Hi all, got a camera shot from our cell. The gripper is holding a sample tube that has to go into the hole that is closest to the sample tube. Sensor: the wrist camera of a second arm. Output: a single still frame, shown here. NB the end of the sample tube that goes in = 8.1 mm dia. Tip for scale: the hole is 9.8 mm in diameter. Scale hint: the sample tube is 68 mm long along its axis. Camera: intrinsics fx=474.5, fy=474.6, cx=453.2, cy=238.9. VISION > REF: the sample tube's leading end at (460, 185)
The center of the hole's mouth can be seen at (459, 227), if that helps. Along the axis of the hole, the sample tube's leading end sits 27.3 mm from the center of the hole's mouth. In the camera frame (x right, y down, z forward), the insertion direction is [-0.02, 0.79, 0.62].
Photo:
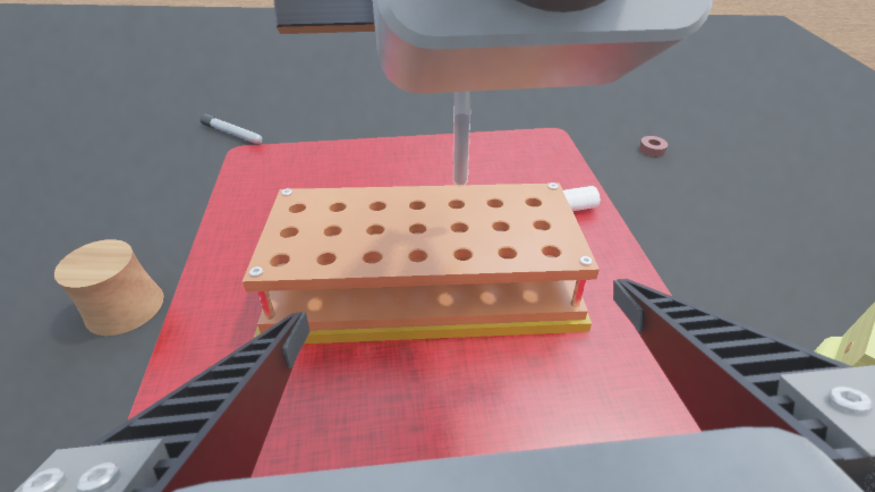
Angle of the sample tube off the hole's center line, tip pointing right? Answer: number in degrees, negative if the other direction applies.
0
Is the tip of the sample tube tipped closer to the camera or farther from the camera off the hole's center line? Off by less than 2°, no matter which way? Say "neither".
neither
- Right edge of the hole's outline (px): (468, 227)
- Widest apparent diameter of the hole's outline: 18 px
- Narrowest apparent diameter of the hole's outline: 10 px
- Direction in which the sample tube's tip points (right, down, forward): [-0.01, 0.79, 0.62]
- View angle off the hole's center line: 53°
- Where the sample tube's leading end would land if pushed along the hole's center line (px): (459, 227)
